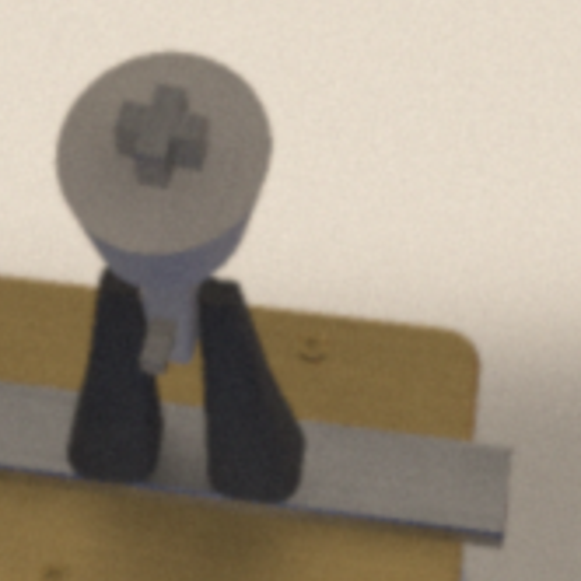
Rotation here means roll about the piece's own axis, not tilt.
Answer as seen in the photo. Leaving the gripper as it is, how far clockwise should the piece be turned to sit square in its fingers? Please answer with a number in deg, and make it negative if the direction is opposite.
-6

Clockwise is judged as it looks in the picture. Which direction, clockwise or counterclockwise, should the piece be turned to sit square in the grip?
counterclockwise

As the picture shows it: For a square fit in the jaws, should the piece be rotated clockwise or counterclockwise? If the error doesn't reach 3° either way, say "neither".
counterclockwise

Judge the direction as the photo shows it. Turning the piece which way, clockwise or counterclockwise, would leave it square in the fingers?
counterclockwise
